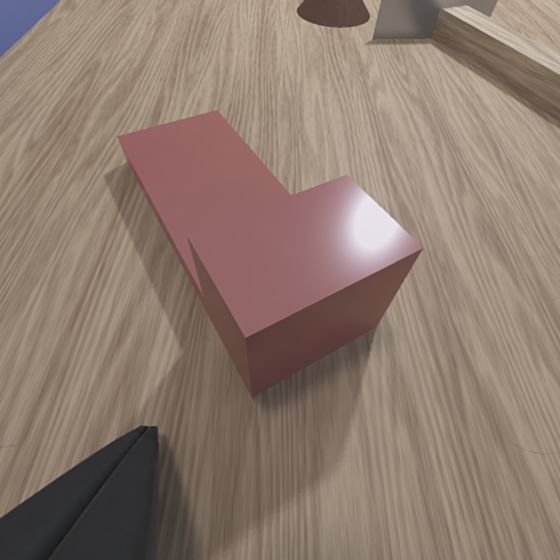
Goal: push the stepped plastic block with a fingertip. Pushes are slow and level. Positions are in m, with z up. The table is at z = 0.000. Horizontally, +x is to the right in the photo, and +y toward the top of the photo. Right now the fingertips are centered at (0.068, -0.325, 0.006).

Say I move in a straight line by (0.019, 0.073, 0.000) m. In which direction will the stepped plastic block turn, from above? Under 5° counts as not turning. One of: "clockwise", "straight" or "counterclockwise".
straight

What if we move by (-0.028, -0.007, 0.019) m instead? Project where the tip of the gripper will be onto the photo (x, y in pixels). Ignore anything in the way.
(12, 445)

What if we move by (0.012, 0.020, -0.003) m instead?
(199, 374)

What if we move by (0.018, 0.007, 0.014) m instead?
(204, 398)
